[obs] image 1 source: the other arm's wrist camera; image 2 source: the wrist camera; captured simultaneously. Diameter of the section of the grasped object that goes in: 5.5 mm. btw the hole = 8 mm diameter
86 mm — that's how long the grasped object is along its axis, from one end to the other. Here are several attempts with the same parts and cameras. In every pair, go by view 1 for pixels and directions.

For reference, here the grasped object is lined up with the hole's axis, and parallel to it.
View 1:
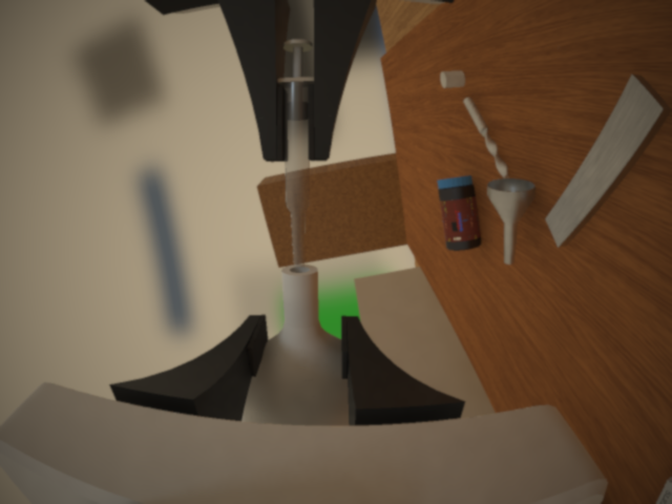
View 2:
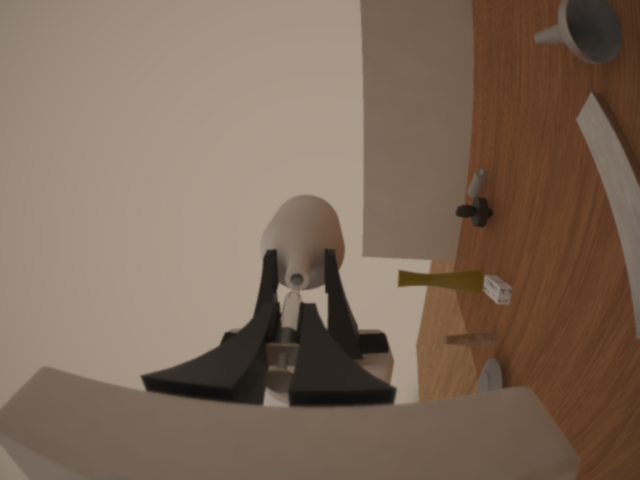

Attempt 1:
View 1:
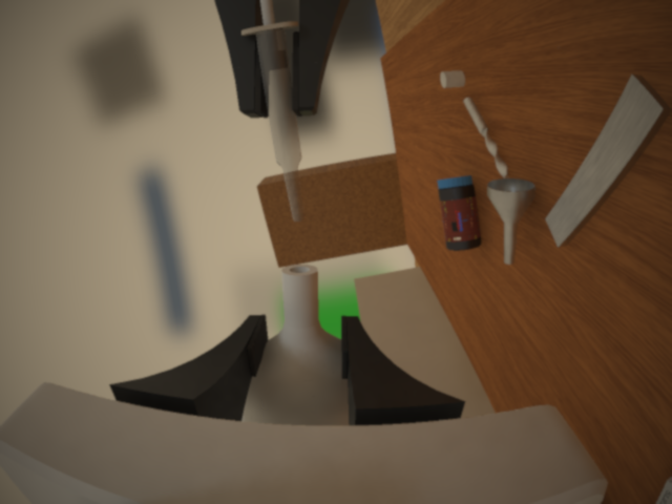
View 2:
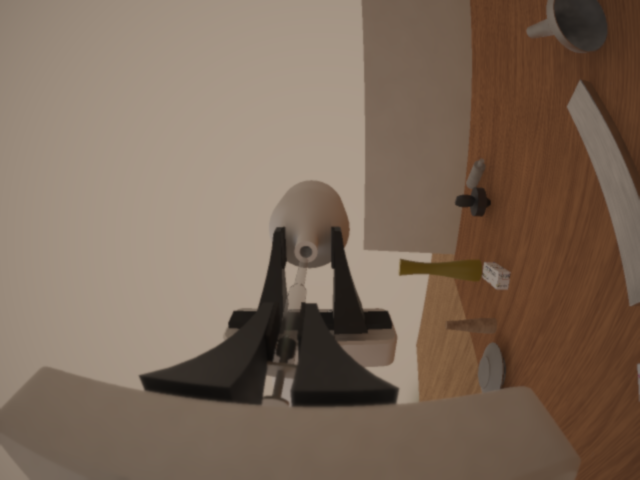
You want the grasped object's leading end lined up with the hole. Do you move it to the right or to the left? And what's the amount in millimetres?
left, 0.3 mm
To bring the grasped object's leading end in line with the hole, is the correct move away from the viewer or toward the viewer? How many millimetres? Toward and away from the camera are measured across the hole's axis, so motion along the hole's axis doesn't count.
toward, 1.8 mm
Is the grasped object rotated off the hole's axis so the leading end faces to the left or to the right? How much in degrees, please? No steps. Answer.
right, 8°
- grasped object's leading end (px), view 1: [299, 218]
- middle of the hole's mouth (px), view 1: [299, 269]
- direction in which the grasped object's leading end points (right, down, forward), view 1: [0.09, 0.82, 0.56]

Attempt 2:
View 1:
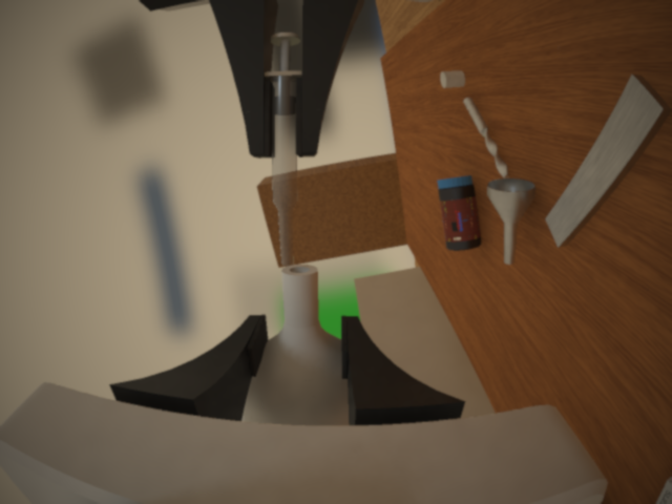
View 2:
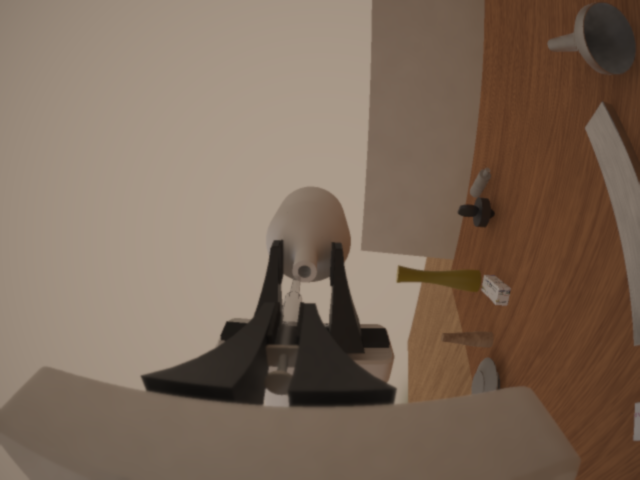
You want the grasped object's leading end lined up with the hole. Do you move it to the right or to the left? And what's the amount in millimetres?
right, 4.6 mm
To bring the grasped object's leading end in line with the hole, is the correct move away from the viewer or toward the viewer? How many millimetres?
away, 2.8 mm
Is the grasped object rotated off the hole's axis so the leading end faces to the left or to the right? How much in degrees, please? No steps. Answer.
0°
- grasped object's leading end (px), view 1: [287, 264]
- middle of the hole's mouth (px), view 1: [299, 269]
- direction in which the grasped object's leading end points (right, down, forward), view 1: [0.00, 0.97, 0.25]
